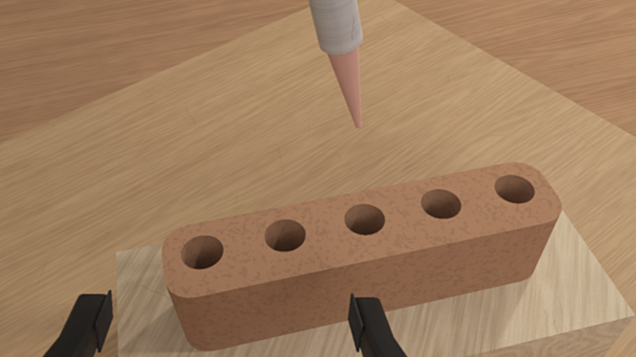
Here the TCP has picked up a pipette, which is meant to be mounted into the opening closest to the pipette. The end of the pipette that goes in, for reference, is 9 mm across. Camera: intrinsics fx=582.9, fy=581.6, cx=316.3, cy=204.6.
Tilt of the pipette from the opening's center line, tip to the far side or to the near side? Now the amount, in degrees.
4° to the far side

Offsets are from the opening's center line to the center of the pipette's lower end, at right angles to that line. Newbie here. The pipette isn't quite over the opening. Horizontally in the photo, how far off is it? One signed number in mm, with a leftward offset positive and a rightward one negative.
+4 mm

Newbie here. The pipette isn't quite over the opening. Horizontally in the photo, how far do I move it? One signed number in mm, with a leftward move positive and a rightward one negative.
-4 mm

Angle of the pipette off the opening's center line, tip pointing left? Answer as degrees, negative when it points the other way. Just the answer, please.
-10

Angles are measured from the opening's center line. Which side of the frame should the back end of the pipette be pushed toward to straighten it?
Right

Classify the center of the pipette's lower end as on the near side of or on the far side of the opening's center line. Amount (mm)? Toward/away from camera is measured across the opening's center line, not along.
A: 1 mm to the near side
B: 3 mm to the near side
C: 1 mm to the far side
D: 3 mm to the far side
D

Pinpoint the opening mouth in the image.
(364, 219)

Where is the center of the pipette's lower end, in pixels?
(358, 126)

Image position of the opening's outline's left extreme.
(344, 218)

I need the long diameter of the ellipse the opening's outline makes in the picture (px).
41

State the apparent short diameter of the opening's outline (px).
31

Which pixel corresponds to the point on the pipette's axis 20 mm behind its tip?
(347, 74)

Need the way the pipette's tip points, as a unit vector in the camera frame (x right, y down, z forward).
[0.20, 0.61, 0.77]

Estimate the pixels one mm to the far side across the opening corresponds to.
2.2

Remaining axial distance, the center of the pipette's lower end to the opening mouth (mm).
40 mm

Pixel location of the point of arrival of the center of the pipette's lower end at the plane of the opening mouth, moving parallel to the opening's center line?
(354, 211)

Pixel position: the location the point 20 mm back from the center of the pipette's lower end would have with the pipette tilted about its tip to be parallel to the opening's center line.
(361, 71)
